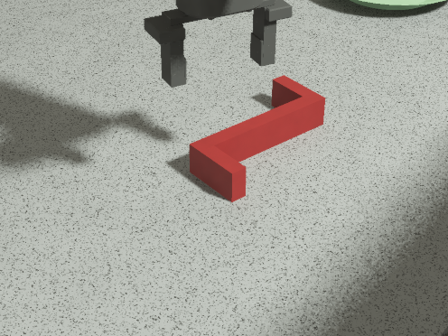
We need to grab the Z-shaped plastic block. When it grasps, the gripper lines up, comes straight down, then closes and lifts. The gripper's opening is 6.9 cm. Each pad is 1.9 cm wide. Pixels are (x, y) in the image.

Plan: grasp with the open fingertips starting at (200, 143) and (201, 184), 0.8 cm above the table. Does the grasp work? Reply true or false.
false
